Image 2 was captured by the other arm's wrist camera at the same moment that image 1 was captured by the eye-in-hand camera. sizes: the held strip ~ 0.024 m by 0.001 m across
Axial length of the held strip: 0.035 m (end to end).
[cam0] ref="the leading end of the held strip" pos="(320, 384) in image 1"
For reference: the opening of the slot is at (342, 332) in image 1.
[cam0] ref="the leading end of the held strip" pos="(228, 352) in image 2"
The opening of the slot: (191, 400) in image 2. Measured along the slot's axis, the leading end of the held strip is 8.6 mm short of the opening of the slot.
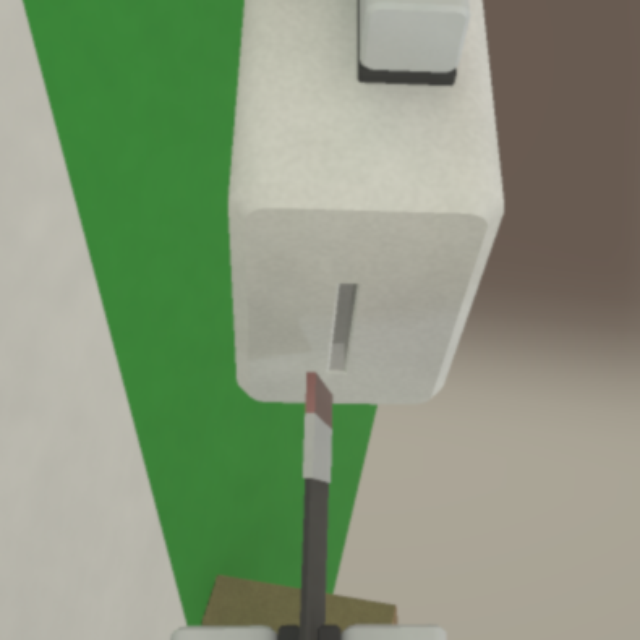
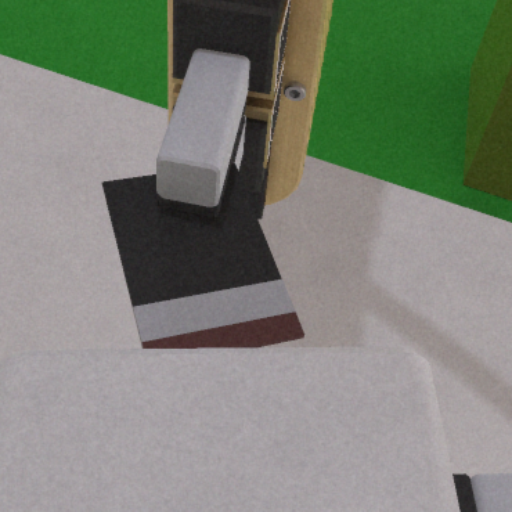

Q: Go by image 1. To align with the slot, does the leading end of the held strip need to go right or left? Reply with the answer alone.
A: Right
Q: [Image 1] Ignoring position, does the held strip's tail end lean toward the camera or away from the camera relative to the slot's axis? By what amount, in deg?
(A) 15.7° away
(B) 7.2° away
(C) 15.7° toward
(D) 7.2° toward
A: A
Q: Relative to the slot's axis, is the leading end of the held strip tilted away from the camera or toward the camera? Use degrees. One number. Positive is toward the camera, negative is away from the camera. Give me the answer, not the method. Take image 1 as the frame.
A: 15.7
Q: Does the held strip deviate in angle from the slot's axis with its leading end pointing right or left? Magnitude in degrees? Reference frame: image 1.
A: 1.0° right
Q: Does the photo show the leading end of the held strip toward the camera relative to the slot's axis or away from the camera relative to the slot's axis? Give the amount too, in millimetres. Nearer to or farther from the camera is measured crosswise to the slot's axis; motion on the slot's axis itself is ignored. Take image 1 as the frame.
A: 5.3 mm toward
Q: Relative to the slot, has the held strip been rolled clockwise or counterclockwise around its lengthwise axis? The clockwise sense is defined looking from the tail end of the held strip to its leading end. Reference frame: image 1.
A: Counterclockwise
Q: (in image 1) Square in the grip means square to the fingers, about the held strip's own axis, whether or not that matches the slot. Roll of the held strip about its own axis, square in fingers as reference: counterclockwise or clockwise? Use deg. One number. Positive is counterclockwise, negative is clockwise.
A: 5.2
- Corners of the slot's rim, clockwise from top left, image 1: (339, 284), (357, 285), (344, 372), (328, 372)
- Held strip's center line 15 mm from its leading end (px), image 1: (316, 531)
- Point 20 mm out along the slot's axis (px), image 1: (341, 504)
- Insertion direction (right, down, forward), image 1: [-0.01, -0.78, 0.63]
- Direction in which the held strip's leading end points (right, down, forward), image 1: [0.02, -0.92, 0.39]
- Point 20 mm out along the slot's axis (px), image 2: (193, 274)
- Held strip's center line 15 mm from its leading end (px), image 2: (200, 267)
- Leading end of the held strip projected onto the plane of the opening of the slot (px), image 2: (229, 409)
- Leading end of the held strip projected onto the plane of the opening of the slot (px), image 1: (322, 312)
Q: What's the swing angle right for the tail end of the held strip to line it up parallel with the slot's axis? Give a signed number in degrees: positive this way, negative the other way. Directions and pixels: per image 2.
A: 15.7
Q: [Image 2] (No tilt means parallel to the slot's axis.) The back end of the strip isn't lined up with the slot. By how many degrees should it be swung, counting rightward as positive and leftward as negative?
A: +15.7°
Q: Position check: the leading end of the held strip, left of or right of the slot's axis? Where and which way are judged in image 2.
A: Right
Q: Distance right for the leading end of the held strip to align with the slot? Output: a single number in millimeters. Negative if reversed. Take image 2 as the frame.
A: -5.2
